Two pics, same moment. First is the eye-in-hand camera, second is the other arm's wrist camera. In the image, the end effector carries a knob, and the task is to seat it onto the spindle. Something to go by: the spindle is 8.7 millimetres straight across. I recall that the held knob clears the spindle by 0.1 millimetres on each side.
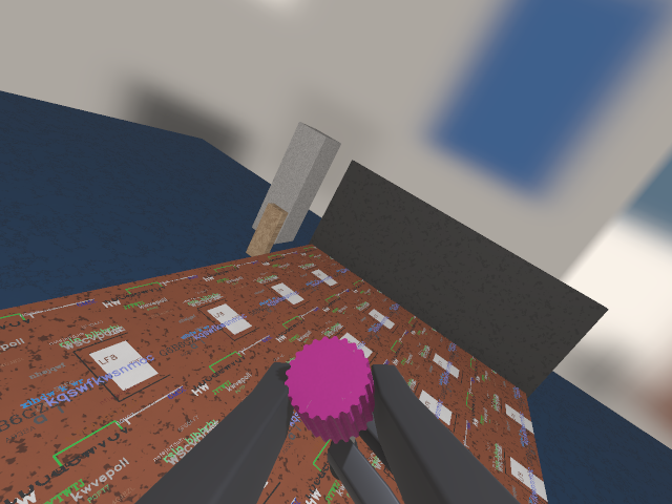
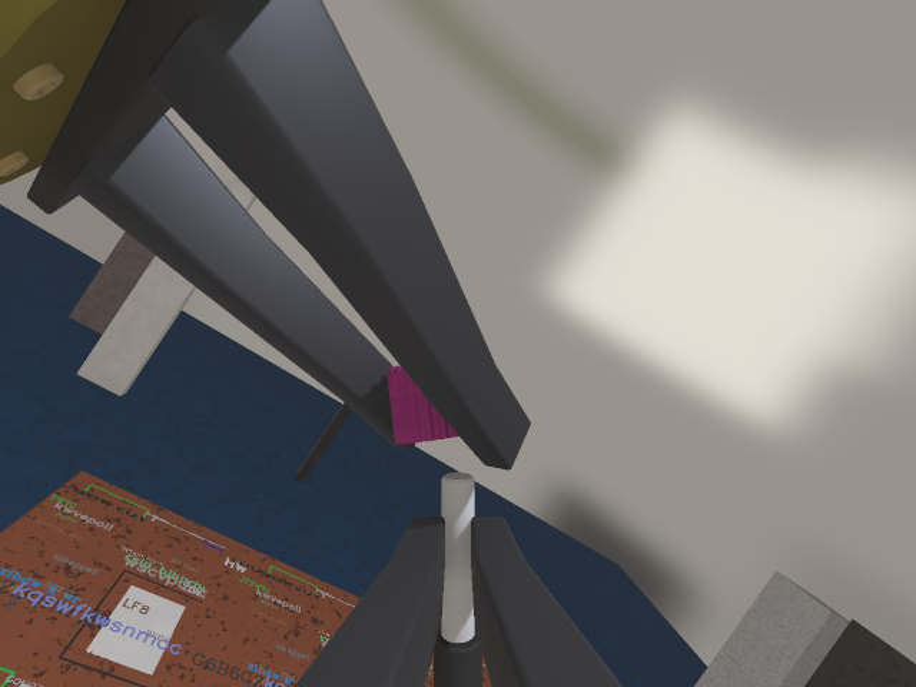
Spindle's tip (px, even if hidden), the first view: [347, 409]
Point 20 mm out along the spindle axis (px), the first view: [349, 384]
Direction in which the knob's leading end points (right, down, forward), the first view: [0.18, 0.71, 0.68]
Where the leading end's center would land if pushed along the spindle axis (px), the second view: [444, 474]
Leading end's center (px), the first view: [338, 401]
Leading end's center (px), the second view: [444, 436]
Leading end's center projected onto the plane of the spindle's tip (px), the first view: [337, 413]
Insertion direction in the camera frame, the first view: [-0.01, 0.72, 0.69]
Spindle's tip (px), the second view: [457, 476]
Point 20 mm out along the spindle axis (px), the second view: [457, 399]

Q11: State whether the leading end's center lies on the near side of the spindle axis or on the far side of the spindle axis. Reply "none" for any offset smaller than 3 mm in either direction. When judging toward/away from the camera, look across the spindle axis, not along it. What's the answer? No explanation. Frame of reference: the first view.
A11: none

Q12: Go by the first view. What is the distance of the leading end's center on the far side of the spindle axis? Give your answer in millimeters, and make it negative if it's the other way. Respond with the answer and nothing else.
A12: -1.6

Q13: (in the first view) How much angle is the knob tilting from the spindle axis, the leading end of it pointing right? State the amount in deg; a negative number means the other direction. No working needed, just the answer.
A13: 11

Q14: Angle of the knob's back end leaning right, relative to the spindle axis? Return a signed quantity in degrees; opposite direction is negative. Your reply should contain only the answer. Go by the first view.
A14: -11

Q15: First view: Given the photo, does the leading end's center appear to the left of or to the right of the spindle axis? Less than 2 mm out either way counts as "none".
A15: Left
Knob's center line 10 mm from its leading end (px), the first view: [332, 388]

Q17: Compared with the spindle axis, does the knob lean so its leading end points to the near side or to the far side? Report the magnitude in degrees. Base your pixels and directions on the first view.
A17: Far side, 1°
